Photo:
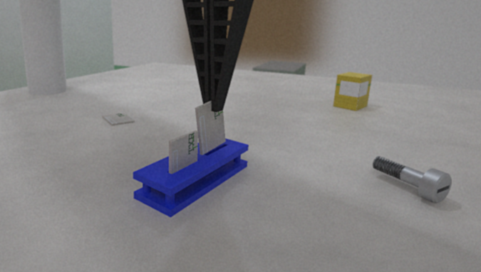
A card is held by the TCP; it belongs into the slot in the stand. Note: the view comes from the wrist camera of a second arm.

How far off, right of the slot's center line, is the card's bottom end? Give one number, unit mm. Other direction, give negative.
-1.9

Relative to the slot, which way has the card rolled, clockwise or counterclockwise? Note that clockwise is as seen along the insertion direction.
Clockwise

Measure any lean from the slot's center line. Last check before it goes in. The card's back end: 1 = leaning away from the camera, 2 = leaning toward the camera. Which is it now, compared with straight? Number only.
2

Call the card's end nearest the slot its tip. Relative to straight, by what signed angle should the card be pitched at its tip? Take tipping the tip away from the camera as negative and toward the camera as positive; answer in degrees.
+4°

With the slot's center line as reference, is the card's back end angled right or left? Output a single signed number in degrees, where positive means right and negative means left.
-7

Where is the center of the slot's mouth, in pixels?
(216, 149)

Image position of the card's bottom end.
(213, 147)

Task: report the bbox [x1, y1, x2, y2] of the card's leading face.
[200, 141, 225, 155]

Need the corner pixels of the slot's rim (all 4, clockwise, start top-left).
(203, 154), (224, 143), (227, 144), (207, 155)

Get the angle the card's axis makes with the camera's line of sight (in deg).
64

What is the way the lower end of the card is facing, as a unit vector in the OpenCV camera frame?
[0.11, 0.95, 0.31]

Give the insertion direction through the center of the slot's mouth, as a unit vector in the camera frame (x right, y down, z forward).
[-0.01, 0.97, 0.26]

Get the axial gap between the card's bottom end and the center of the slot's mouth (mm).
2.9

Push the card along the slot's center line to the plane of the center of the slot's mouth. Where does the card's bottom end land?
(213, 151)

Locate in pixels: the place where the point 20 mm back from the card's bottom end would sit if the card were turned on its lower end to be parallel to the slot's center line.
(214, 119)
